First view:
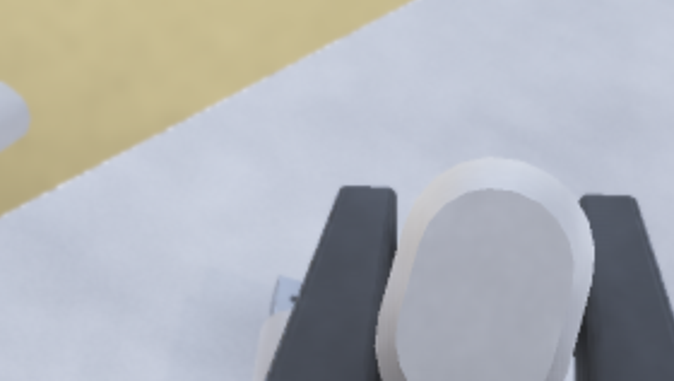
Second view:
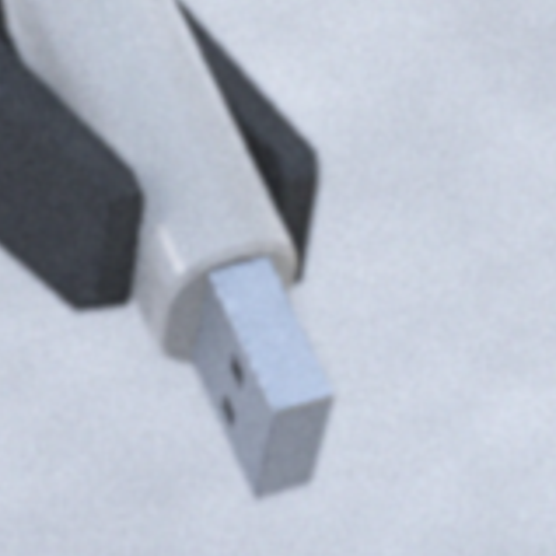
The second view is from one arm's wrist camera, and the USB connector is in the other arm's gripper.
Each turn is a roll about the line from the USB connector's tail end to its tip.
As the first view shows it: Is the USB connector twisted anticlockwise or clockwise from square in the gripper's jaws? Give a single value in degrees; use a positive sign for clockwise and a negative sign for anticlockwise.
14

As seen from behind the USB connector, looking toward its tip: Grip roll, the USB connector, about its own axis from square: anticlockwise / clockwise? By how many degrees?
14 degrees clockwise

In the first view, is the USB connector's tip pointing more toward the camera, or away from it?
away

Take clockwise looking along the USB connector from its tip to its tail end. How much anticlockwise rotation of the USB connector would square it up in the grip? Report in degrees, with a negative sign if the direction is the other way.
-14
